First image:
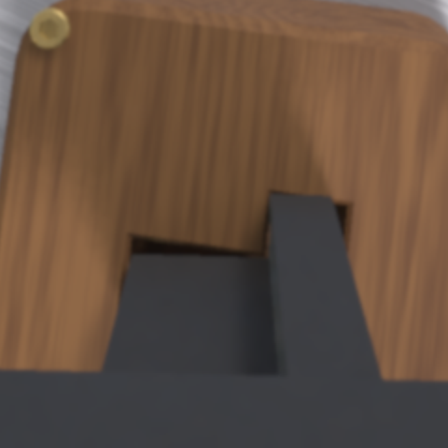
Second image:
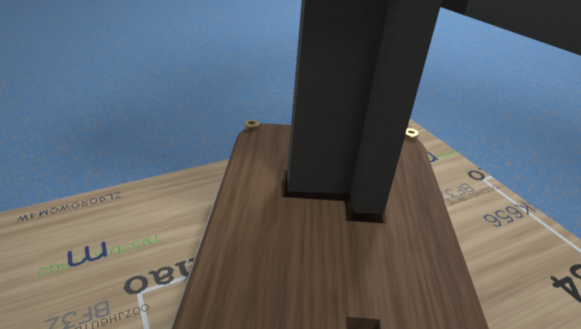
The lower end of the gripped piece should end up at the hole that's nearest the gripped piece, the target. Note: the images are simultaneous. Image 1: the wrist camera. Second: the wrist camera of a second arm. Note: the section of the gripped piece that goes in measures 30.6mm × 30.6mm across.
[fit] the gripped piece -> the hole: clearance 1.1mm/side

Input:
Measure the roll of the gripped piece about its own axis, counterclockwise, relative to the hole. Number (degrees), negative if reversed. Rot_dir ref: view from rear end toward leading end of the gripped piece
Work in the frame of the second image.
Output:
6.0

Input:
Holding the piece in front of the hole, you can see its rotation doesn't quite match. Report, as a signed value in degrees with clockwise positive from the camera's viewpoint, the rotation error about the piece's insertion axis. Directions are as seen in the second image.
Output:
-6.0 degrees

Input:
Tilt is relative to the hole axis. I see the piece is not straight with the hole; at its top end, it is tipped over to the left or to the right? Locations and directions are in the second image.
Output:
It is tipped to the right.

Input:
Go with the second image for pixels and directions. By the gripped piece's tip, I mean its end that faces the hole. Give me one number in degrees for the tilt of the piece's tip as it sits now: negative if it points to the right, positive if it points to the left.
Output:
+2.7°

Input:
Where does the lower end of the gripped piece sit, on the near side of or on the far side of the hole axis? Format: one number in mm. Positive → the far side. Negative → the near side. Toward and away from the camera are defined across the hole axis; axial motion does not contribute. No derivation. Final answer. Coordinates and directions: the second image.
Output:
0.9

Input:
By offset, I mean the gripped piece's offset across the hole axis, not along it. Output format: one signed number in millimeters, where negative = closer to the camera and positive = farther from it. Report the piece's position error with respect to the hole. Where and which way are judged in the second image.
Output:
0.9

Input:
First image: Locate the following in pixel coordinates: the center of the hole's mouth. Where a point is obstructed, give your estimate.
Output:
[230, 300]

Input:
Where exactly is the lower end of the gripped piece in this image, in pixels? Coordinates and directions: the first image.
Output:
[230, 296]

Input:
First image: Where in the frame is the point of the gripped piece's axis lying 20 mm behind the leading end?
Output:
[229, 346]

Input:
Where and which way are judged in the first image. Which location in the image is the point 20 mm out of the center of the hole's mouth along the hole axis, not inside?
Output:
[222, 349]

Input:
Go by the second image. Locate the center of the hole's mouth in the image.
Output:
[331, 186]

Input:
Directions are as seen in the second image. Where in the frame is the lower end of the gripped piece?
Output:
[331, 182]

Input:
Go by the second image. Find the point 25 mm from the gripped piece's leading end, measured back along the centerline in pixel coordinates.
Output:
[341, 119]

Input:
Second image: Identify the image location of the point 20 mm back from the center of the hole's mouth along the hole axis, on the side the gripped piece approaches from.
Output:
[336, 136]

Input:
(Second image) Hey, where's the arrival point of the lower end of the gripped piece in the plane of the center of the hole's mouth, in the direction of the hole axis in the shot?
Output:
[331, 184]

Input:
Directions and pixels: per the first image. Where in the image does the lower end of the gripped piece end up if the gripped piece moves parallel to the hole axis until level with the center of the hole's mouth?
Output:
[231, 294]
